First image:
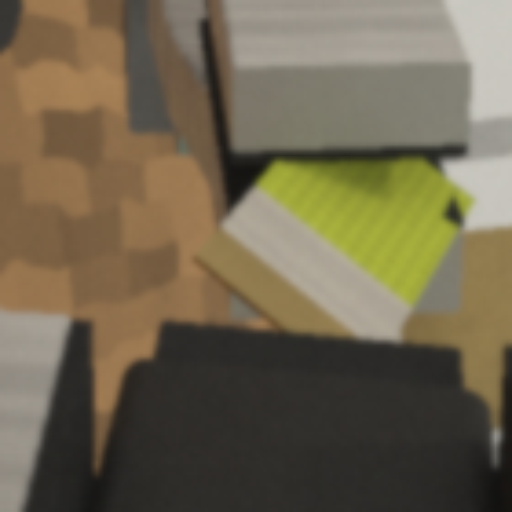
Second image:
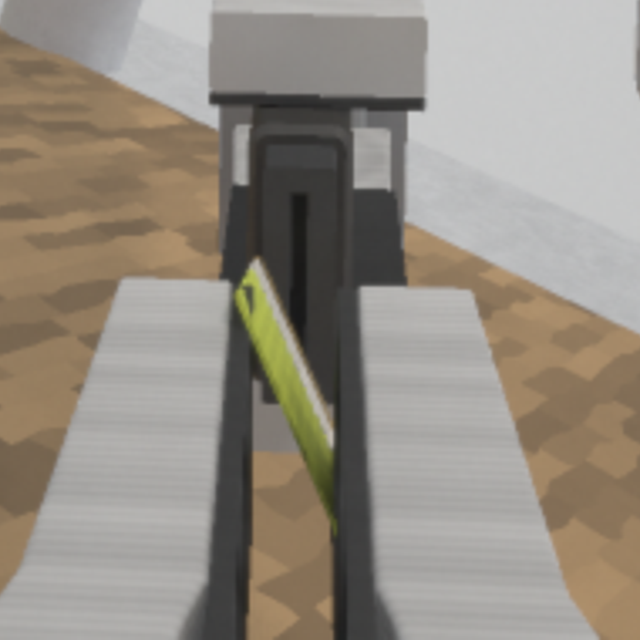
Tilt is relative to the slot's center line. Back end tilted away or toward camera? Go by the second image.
toward
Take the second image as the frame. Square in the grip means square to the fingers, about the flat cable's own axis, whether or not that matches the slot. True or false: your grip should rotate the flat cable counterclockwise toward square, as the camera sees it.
False
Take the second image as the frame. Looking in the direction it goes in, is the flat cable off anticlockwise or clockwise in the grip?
anticlockwise
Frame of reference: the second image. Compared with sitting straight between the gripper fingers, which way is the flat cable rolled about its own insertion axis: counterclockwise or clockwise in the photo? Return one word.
counterclockwise
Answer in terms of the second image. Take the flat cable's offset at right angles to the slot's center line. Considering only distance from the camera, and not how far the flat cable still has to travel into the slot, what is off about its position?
It is too far from the camera
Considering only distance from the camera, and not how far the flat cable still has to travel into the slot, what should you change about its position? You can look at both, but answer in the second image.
Move it closer to the camera
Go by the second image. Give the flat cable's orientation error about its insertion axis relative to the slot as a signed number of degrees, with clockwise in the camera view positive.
-26°
